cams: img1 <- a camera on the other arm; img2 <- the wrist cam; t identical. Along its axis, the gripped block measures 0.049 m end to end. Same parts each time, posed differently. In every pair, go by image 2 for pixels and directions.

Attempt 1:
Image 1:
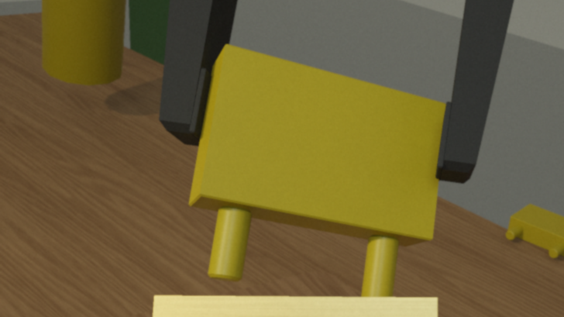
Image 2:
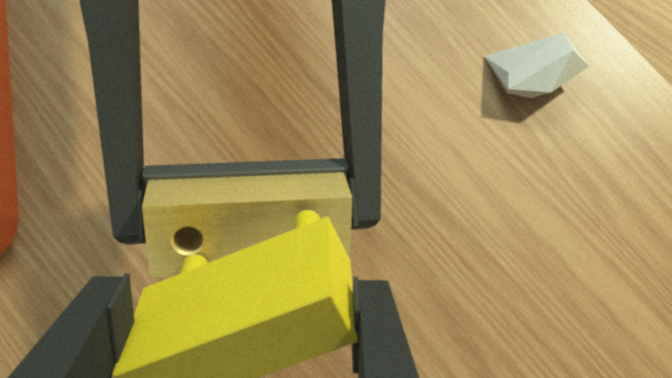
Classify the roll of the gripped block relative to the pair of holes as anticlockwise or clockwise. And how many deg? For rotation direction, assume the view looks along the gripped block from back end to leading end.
25° anticlockwise

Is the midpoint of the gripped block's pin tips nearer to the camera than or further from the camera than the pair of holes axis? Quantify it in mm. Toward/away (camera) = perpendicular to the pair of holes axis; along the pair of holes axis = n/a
0.3 mm further

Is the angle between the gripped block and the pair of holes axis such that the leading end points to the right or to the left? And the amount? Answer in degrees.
6° right

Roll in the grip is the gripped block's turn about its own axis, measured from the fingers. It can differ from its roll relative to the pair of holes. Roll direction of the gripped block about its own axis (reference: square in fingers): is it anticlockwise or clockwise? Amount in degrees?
24° anticlockwise

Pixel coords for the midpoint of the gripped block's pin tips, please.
(250, 242)

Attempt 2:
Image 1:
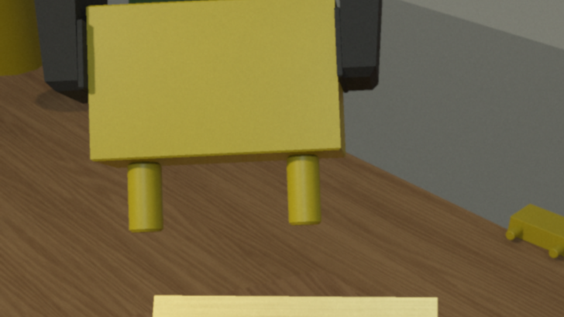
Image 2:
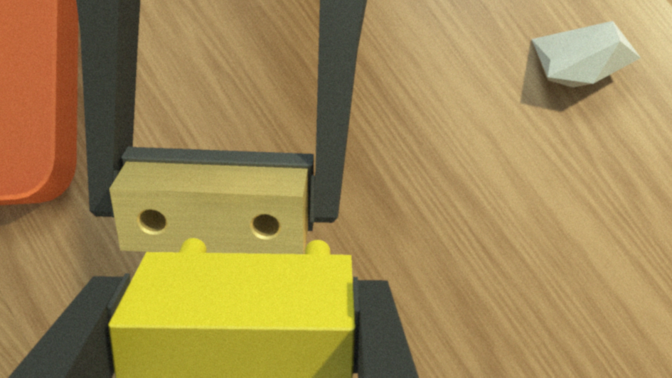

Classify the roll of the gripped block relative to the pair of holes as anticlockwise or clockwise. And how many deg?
0°

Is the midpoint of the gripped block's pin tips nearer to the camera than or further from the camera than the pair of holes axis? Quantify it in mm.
8.0 mm nearer

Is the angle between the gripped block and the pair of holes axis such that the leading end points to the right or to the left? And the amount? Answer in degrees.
0°

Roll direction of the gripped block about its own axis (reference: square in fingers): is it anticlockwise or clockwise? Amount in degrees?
0°

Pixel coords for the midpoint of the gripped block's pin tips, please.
(256, 249)

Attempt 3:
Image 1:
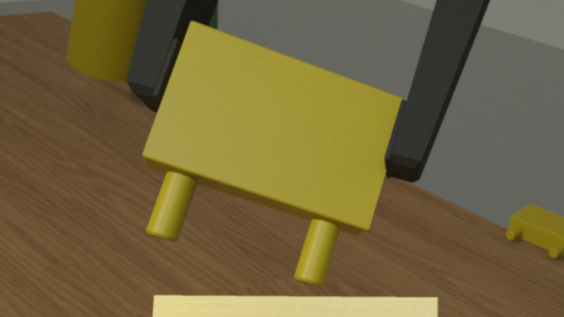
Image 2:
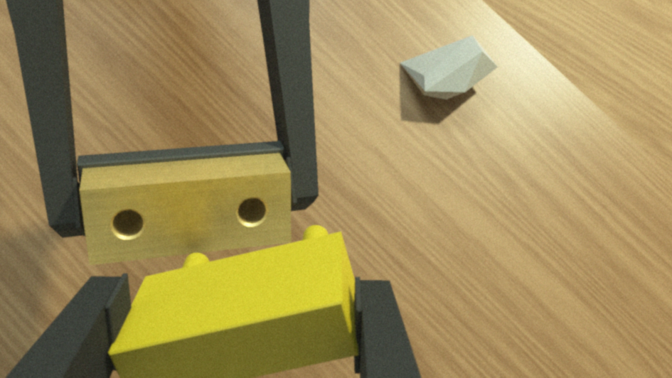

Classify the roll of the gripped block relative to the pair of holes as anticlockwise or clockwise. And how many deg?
15° anticlockwise

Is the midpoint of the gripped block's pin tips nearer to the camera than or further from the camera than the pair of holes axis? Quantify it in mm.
10.4 mm further

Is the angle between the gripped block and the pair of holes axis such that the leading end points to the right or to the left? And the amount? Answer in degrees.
15° right

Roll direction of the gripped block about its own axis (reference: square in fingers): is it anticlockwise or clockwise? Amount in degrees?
15° anticlockwise

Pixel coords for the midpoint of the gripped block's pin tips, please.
(256, 249)

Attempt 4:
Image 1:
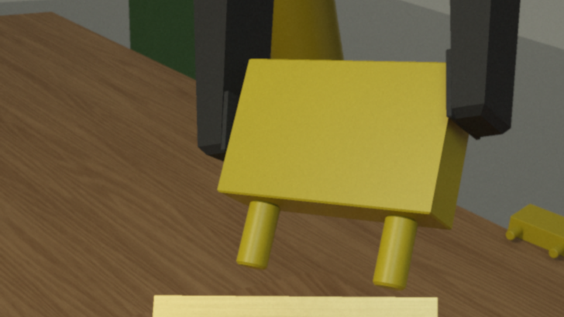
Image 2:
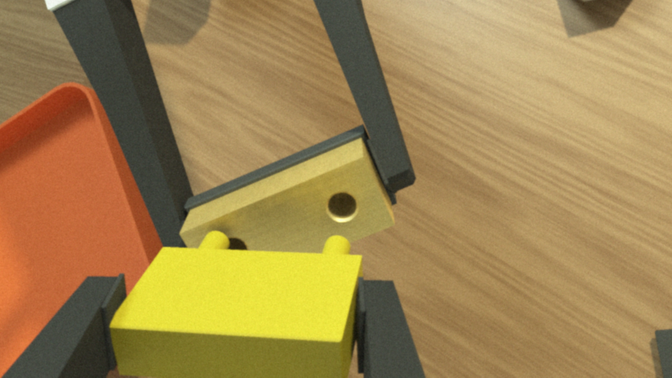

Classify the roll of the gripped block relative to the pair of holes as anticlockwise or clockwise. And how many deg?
21° clockwise

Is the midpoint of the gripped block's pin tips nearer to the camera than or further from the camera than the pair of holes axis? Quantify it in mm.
2.0 mm further

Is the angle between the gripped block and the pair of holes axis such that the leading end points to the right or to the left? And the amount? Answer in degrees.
8° right

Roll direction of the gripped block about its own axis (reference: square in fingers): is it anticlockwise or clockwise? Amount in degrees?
4° anticlockwise

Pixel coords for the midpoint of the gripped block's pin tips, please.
(277, 243)

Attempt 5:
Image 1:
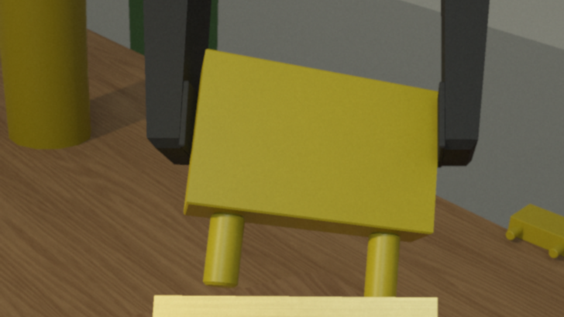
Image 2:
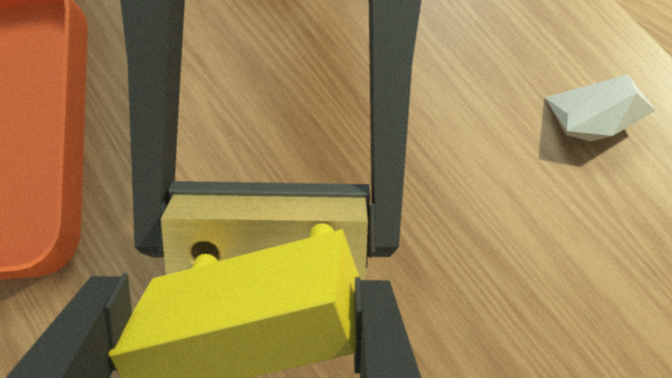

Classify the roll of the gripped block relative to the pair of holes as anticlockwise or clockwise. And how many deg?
19° anticlockwise

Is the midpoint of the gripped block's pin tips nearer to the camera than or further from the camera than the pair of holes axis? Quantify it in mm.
2.8 mm nearer

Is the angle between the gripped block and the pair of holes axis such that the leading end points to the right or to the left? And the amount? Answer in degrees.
3° right

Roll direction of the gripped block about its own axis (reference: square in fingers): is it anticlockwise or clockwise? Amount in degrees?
19° anticlockwise

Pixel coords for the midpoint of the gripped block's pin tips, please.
(263, 249)
